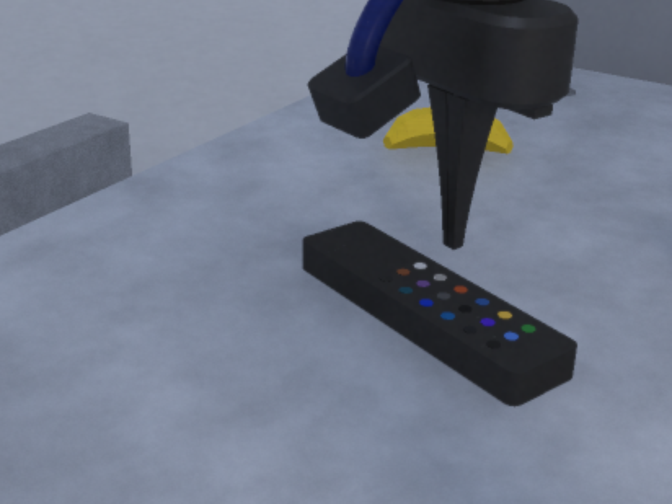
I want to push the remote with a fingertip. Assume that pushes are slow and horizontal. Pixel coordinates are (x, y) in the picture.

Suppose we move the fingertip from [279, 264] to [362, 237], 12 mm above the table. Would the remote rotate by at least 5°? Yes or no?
Yes
